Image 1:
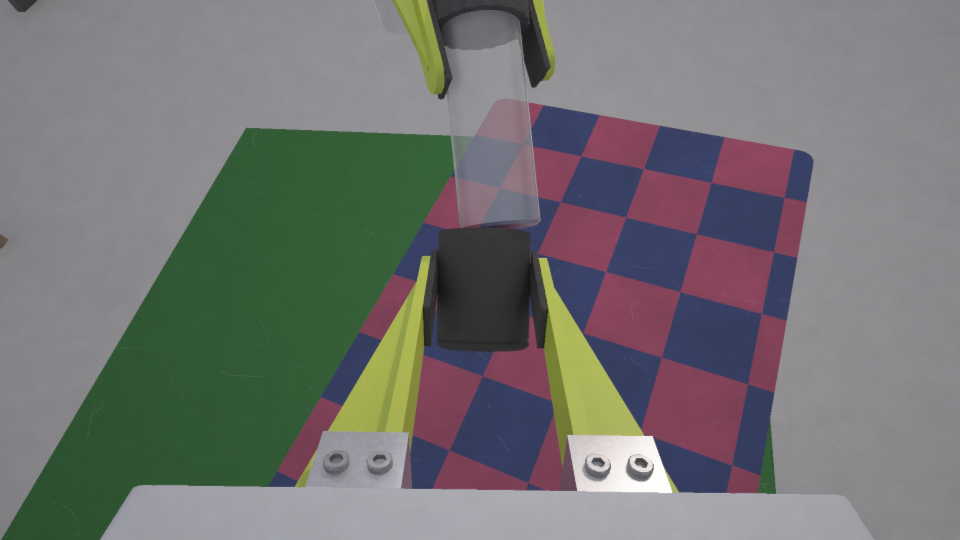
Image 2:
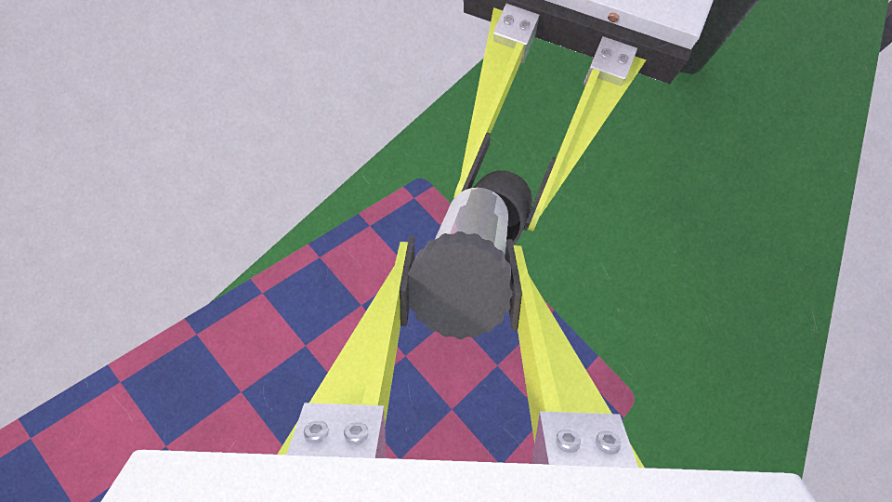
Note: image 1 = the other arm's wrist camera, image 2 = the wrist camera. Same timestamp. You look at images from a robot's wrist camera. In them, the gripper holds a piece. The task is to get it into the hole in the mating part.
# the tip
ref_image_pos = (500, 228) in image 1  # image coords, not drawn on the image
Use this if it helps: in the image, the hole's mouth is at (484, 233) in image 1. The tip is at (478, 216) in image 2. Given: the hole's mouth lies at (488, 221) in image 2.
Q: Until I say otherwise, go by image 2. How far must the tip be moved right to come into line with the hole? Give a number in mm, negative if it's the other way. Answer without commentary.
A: 4.6
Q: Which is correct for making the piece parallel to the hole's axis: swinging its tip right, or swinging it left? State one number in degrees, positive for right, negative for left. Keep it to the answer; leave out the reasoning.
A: 7
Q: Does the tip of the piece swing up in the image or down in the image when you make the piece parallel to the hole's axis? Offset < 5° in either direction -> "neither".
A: neither
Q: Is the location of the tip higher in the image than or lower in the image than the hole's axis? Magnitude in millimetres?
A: 2.8 mm higher
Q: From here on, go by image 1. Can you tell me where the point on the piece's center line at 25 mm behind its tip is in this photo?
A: (492, 153)
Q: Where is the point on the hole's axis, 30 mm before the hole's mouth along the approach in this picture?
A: (486, 143)
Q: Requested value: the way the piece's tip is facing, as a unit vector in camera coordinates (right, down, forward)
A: [0.10, 0.99, -0.02]
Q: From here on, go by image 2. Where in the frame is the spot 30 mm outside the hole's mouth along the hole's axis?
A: (474, 245)
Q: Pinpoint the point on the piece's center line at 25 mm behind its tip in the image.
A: (473, 235)
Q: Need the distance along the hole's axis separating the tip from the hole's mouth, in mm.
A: 1.6
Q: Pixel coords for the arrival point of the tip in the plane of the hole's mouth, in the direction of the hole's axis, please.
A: (478, 215)
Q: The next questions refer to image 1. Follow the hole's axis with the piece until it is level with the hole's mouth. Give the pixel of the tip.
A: (500, 232)
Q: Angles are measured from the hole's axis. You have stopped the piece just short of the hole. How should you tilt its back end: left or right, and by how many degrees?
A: Right, 7°
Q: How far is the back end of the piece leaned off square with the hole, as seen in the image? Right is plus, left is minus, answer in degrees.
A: -7°
